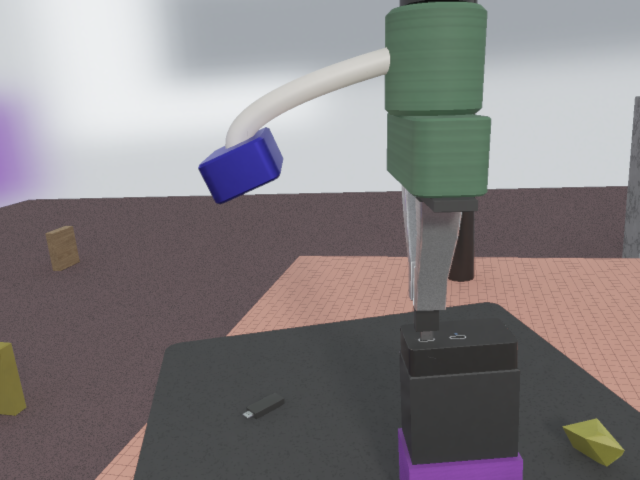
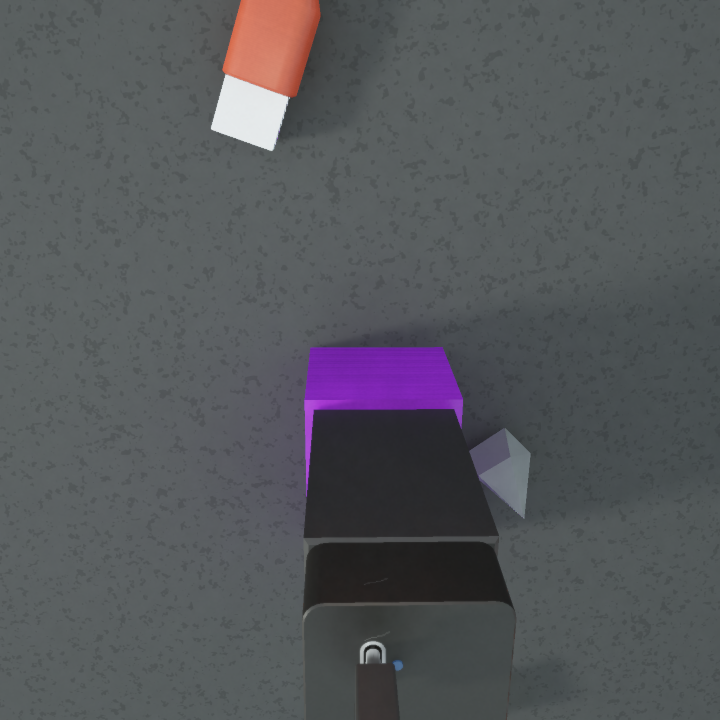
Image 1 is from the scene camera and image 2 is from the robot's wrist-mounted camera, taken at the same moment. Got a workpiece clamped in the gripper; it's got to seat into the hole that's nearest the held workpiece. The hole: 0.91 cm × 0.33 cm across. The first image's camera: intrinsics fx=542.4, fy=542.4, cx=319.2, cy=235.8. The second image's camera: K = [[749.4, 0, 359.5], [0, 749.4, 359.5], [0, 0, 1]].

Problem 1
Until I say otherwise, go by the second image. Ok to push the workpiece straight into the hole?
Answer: Yes. It's lined up and straight, so push it straight in.
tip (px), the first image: (426, 339)
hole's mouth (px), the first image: (426, 339)
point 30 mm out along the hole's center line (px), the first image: (425, 295)
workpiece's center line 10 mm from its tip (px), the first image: (426, 324)
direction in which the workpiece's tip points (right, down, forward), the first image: [0.06, 0.96, 0.26]
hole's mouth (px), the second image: (372, 664)
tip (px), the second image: (372, 666)
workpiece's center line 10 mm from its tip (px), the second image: (375, 710)
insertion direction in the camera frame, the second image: [-0.03, -0.34, 0.94]
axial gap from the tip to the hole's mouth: 0.2 mm
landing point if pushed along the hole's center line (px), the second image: (372, 665)
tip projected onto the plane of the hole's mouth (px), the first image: (426, 339)
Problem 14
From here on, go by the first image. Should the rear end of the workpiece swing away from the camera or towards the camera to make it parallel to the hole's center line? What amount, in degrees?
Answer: 0.0 deg
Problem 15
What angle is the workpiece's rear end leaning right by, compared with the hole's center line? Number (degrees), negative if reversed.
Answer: 0.3
